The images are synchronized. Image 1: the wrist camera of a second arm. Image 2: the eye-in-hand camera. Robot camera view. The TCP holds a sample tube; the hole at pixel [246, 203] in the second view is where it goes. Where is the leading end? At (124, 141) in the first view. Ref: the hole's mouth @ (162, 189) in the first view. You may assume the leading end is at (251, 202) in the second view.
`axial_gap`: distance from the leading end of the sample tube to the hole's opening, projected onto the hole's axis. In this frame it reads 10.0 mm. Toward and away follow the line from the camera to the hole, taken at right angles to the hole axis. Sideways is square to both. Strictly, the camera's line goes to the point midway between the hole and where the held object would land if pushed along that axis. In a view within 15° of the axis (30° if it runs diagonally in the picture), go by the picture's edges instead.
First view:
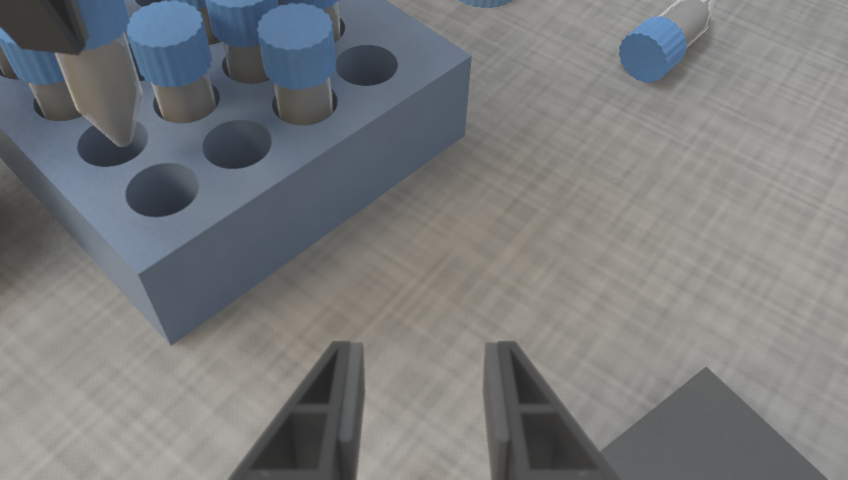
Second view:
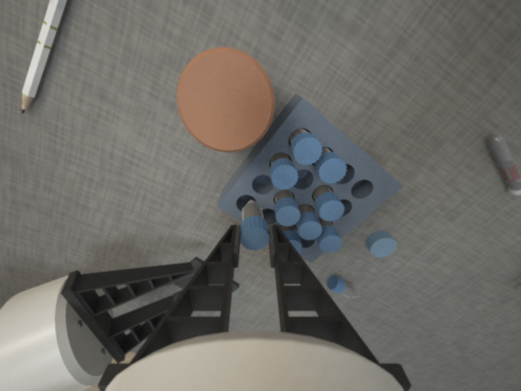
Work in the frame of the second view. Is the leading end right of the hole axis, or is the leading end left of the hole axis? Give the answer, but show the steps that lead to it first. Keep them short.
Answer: Leading end at (251, 202), hole at (246, 203)
Gap along the axis ≈ 10.0 mm
Pushed straight in, it lands at (251, 195)
Its miss has a component of 4.6 px right
Scale that way ≈ 1.3 px/mm
Offset = 4.6 / 1.3 = 3.5 mm
Answer: Right
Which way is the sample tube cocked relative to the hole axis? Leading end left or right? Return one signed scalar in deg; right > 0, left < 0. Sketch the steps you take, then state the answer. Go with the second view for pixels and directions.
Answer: Leading end at (251, 202)
30 mm back along its center line: (253, 227)
If it were straight, that would be at (250, 227)
The difference has a component of 3.0 px right
At about 1.64 px/mm, that's 3.0 / 1.64 = 1.8 mm
Its rear end leans asin(1.8 / 30) = 3° that way, so its leading end points left
Answer: -3
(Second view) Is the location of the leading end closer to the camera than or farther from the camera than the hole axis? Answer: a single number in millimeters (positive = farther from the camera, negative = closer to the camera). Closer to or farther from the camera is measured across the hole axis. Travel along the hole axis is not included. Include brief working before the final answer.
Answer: The second view: leading end at (251, 202), hole at (246, 203)
The first view: leading end at (124, 141), hole at (162, 189)
Let g be the gap along the axis, d the offset away from the second view's camera, and s the offset to the right in the second view
s ≈ 3.5 mm
In the second view it looks -1.6 mm out along the axis: 0.52 g + 0.85 d - 0.02 s = -1.6
In the first view it looks 12.3 mm out along the axis: 0.69 g - 0.43 d + 0.58 s = 12.3
Solving: g = 10.0 mm, d = -7.9 mm
Answer: -7.9
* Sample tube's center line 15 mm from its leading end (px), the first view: (105, 87)
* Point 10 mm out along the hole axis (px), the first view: (151, 158)
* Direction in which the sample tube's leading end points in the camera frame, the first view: [-0.03, 0.66, 0.75]
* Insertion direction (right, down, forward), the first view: [-0.02, 0.61, 0.79]
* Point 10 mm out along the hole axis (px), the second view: (246, 210)
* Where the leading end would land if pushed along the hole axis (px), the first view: (136, 172)
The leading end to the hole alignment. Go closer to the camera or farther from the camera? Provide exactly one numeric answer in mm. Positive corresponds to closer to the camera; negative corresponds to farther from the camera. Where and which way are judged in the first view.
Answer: 7.6
